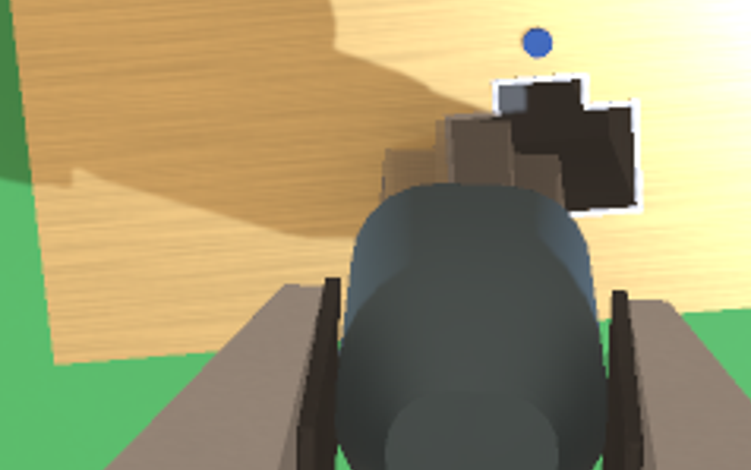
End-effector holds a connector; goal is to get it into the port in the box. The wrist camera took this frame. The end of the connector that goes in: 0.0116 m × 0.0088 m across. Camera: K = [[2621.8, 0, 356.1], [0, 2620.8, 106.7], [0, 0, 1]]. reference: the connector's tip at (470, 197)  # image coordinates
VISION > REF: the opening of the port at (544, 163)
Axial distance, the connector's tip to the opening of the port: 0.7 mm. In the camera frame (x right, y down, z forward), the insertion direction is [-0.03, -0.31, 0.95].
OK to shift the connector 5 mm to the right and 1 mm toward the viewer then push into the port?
Not yet. Swing the connector's tail end 3.5° to the right and 3.1° away from the viewer, pivoting on its tip. Roll it 5.7° anticlockwise, as seen from its tail end. Then make that move, and slide it straight in.

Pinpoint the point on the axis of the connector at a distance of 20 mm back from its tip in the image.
(470, 299)

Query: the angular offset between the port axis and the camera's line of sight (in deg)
20.1

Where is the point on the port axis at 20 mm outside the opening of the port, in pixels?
(577, 273)

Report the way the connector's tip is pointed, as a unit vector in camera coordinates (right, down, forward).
[0.04, -0.27, 0.96]

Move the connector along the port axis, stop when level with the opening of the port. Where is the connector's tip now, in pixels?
(469, 194)

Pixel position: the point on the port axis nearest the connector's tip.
(545, 167)
